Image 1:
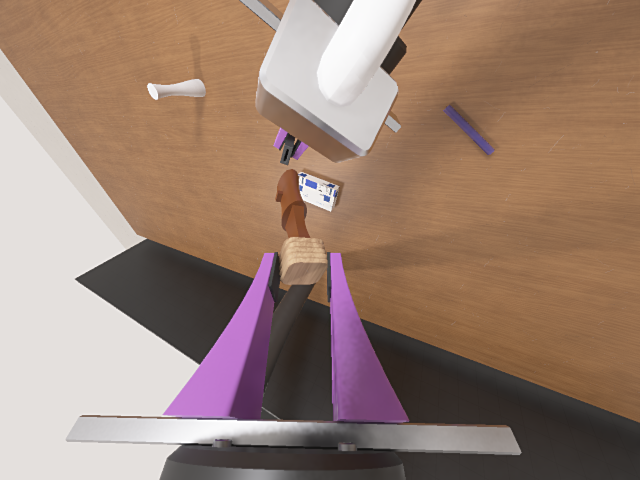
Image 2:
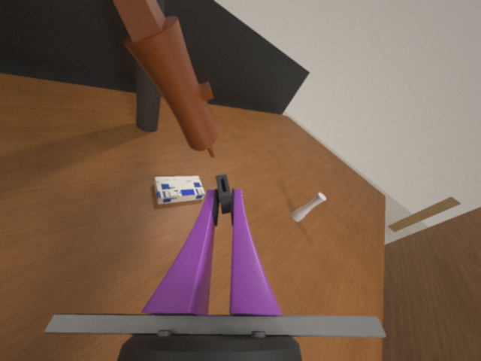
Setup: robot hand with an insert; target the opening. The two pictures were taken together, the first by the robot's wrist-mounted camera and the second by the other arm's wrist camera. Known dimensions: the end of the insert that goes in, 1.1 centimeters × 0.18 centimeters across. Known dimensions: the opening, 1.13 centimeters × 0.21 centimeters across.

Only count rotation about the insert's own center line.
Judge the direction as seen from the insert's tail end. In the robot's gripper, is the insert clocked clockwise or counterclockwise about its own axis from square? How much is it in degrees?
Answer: 22 degrees clockwise
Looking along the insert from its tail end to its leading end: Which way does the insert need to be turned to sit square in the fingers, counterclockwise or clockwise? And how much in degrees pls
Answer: 22 degrees counterclockwise
